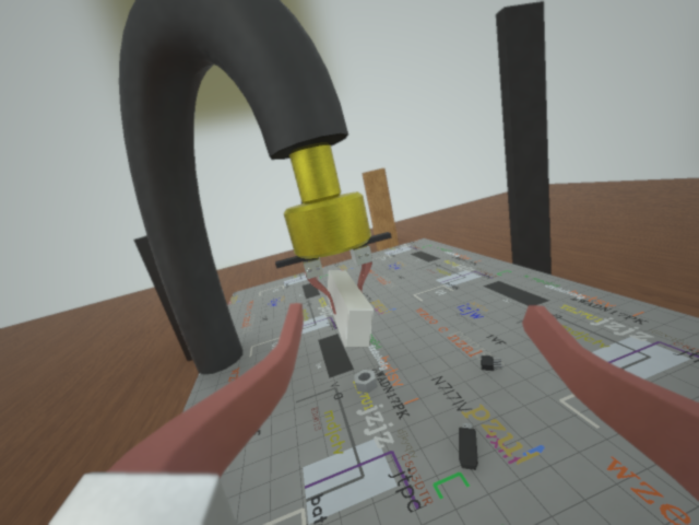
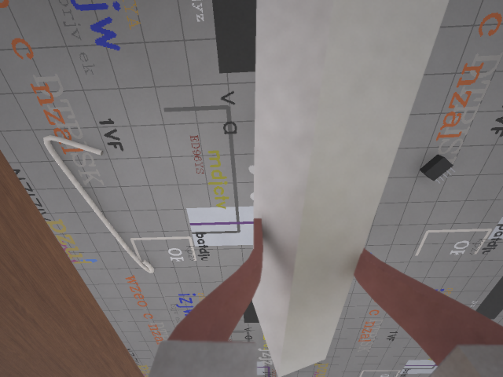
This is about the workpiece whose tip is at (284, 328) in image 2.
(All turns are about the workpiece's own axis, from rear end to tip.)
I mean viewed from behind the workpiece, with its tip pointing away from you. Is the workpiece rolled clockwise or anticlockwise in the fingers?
anticlockwise
